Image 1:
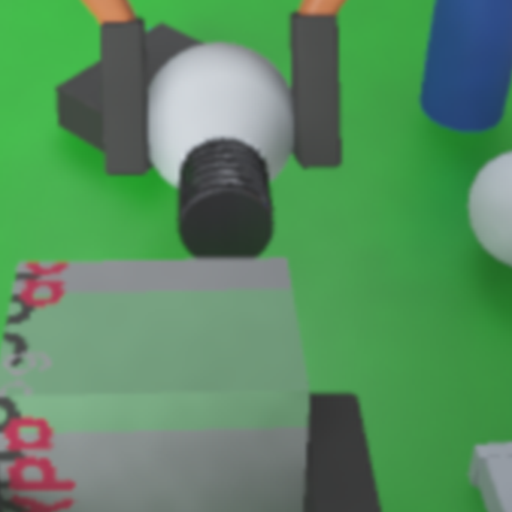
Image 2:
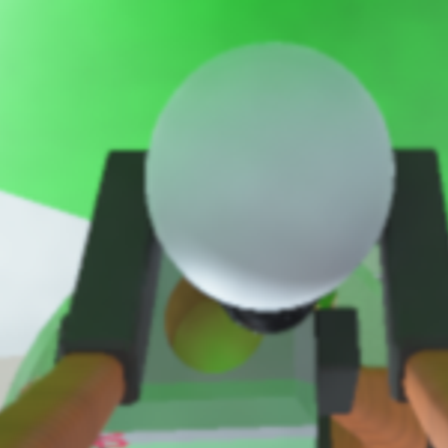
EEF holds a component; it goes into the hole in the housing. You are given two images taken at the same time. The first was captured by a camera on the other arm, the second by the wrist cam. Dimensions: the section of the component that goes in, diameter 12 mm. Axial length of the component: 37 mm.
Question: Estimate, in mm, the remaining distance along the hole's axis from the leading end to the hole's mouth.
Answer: 16 mm

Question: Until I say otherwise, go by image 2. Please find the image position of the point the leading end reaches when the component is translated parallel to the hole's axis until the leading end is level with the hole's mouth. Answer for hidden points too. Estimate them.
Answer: [273, 327]

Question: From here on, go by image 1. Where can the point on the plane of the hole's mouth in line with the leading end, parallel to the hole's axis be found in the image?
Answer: [234, 320]

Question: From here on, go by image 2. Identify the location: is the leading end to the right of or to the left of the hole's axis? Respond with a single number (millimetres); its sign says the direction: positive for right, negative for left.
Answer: 6

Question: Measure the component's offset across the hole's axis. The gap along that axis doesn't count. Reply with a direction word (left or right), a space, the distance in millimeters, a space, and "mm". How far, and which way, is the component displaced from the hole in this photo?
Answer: right 6 mm

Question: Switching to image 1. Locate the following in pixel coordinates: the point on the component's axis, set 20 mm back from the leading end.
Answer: [220, 142]

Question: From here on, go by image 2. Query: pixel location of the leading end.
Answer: [270, 277]

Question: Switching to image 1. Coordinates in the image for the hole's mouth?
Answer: [170, 332]

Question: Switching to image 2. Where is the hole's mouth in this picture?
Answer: [216, 314]

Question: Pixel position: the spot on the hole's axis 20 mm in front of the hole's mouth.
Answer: [205, 248]

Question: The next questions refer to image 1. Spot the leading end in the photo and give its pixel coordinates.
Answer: [226, 229]

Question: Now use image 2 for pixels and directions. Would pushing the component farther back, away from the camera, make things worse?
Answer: No

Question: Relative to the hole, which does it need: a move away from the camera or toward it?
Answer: away

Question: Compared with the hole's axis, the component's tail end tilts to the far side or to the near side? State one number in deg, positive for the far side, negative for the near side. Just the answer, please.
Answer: 0

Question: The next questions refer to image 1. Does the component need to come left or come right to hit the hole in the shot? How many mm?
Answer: Left, 7 mm
